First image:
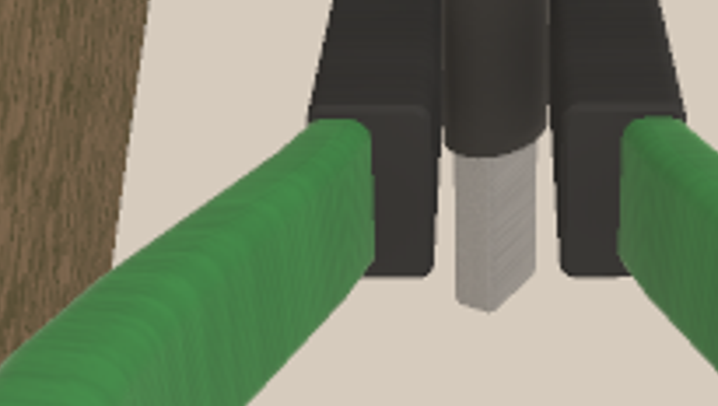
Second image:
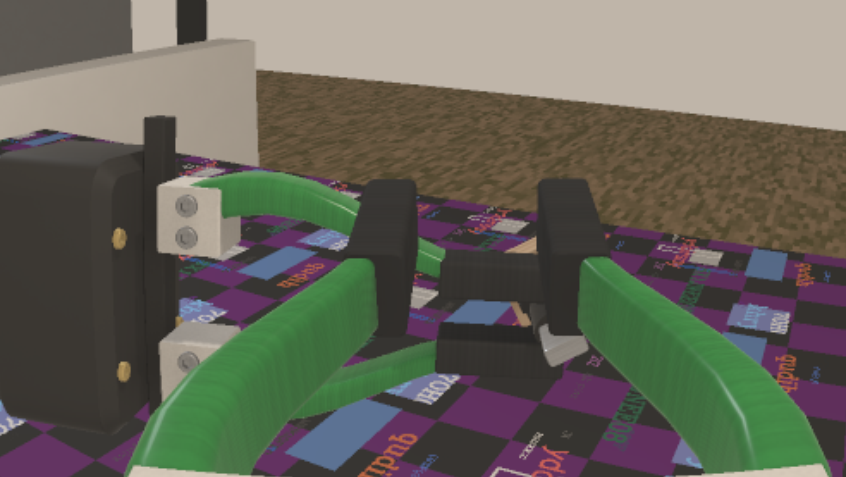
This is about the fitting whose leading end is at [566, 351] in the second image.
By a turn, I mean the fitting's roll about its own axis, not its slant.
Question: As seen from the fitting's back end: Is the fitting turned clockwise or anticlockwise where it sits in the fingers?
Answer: Clockwise
